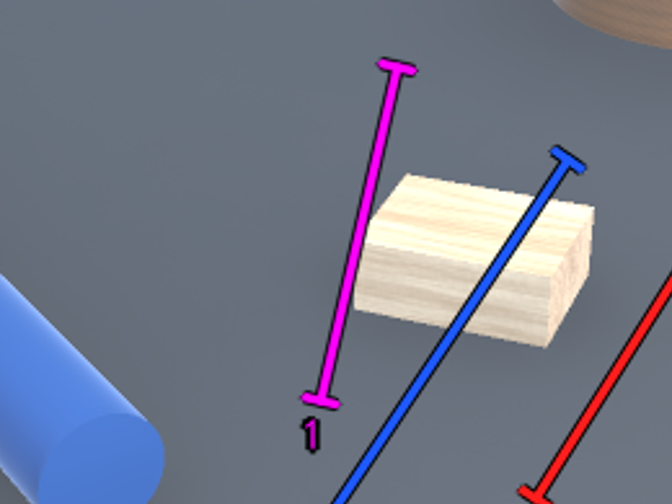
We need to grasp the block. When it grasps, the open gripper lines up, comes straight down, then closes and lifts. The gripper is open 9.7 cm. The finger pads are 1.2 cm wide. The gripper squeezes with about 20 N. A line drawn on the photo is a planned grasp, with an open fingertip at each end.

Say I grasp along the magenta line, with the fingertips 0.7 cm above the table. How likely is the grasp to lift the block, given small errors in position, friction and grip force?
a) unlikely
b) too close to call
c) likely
a
